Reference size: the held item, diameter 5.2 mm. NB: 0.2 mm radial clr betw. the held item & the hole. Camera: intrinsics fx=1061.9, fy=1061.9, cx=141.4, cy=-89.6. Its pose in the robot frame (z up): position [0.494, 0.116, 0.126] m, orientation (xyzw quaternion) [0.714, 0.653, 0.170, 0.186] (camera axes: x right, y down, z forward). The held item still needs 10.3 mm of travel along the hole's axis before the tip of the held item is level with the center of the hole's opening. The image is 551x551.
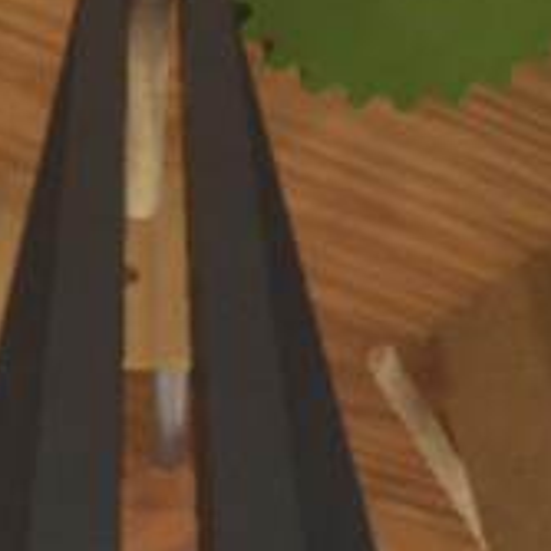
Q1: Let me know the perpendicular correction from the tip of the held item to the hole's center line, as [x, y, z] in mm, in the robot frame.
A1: [-0.2, -2.3, 1.2]
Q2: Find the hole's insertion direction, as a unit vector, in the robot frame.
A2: [1.00, -0.09, 0.00]
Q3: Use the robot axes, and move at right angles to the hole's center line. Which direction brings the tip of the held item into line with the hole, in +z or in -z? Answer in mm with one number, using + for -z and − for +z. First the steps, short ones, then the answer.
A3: Move right ≈ -2.4 mm, along [0.09, 1.00, -0.01]
Move away from the camera ≈ -1.2 mm, along [0.00, -0.01, -1.00]
z: -2.4 × -0.01 + -1.2 × -1.0 = 1.2 mm
So: -1.2
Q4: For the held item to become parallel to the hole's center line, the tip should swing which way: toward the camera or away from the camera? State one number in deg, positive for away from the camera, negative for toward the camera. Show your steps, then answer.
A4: Tip at (139, 207)
30 mm back along its center line: (149, 19)
If it were straight, that would be at (138, 19)
The difference has a component of 0.5 px away from the camera
At about 4.89 px/mm, that's 0.5 / 4.89 = 0.1 mm
Its rear end leans asin(0.1 / 30) = 0° that way
So: 0
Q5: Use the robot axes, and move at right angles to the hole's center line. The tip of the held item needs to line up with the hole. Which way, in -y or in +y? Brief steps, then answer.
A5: Move right ≈ -2.4 mm, along [0.09, 1.00, -0.01]
Move away from the camera ≈ -1.2 mm, along [0.00, -0.01, -1.00]
y: -2.4 × 1.0 + -1.2 × -0.01 = -2.4 mm
So: -y
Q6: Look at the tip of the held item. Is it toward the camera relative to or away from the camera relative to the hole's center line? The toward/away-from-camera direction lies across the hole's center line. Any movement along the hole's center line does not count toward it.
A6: away
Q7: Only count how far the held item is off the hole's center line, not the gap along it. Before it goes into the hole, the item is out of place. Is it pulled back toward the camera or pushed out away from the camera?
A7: Pushed out
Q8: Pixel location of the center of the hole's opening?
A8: (121, 270)
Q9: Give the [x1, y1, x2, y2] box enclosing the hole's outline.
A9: [101, 254, 142, 286]
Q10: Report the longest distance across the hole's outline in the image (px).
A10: 41
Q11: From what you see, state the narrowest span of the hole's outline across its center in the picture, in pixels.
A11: 32
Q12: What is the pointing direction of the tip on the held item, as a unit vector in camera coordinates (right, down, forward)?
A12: [-0.04, 0.87, 0.48]
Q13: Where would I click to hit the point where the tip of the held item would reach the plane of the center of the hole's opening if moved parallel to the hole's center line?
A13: (139, 263)
